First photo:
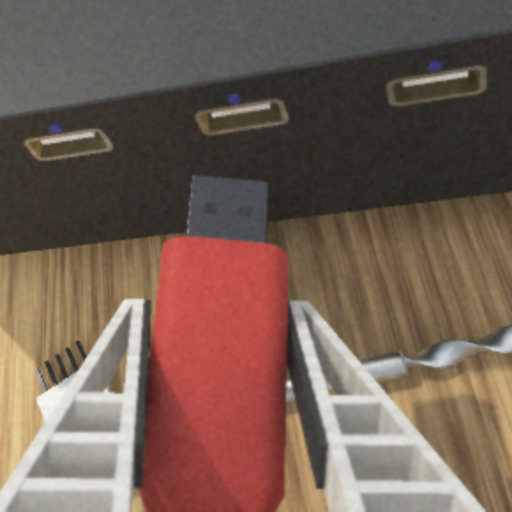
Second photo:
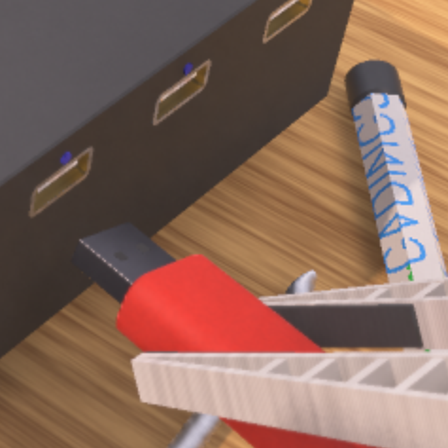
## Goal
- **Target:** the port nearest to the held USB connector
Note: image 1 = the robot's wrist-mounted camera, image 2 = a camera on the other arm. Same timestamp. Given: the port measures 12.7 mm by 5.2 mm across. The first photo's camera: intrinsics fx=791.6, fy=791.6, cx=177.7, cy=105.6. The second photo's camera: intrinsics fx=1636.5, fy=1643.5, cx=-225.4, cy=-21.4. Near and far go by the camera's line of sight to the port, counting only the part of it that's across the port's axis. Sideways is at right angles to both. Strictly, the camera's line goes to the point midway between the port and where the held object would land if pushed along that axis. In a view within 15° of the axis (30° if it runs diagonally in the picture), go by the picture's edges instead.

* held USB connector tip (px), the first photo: (229, 184)
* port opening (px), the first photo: (241, 117)
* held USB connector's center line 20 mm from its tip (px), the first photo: (221, 305)
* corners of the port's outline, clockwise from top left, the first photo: (199, 114), (277, 101), (283, 120), (208, 132)
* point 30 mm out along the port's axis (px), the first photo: (247, 291)
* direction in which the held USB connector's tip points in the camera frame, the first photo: [0.10, -0.81, 0.58]
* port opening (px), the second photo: (61, 181)
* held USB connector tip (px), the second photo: (99, 241)
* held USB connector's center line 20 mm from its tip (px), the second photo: (199, 323)
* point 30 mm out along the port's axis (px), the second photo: (217, 293)
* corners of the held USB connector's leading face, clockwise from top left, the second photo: (79, 238), (128, 220), (119, 243), (69, 261)
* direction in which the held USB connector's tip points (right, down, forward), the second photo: [-0.60, -0.50, 0.62]
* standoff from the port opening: 10.6 mm
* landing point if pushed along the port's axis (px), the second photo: (47, 202)
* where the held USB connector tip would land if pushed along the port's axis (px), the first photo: (228, 129)

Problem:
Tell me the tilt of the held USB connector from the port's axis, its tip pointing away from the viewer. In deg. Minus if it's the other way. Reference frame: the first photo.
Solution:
-1

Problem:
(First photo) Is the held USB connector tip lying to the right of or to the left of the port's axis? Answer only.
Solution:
left

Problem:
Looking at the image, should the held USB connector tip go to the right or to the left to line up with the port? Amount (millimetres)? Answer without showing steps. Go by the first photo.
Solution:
2.3 mm right

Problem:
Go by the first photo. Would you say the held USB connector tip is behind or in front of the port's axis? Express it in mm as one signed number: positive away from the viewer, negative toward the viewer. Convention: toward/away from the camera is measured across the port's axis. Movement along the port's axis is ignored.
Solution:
3.3

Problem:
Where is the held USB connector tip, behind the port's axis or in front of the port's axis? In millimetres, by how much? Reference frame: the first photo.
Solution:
3.3 mm behind

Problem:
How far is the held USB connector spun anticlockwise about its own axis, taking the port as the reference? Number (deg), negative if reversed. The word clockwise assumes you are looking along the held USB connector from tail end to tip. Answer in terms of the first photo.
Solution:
-18

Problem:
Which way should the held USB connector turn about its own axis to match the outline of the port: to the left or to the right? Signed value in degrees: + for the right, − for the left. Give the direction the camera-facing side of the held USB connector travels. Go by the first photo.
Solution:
-18
